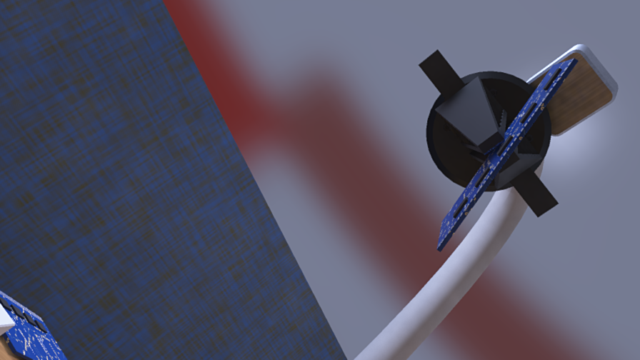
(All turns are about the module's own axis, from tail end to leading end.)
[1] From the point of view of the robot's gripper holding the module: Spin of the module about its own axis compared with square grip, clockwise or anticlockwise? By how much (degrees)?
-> Clockwise, 19°
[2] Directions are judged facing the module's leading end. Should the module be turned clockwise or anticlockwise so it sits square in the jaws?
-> Clockwise
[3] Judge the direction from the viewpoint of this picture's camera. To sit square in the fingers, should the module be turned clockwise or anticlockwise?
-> Clockwise
